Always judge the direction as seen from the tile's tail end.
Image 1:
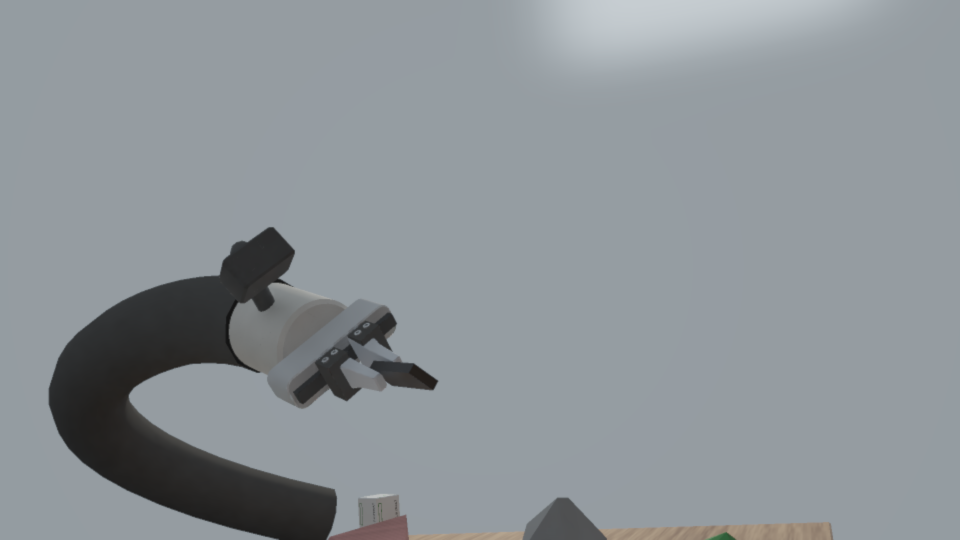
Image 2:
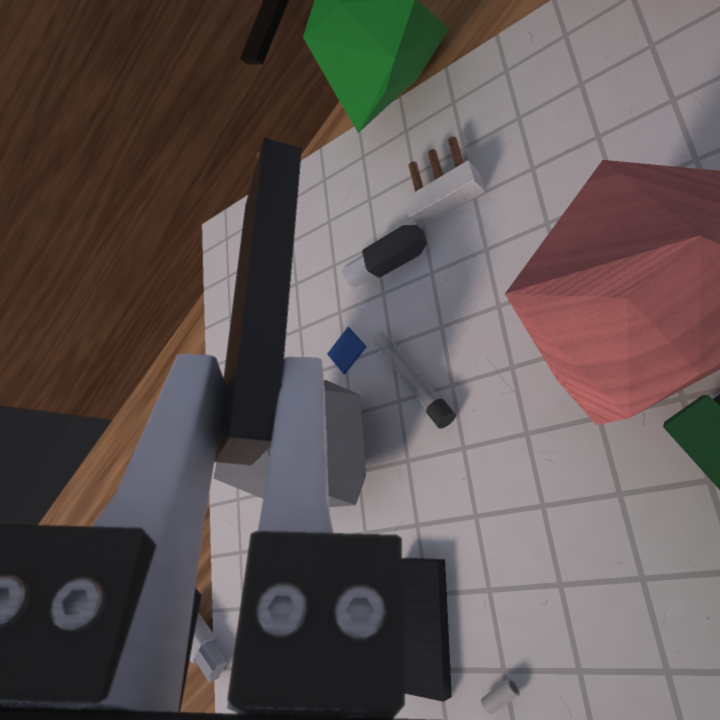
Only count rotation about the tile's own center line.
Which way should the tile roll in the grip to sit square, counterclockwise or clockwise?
counterclockwise
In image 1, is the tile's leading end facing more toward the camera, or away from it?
toward
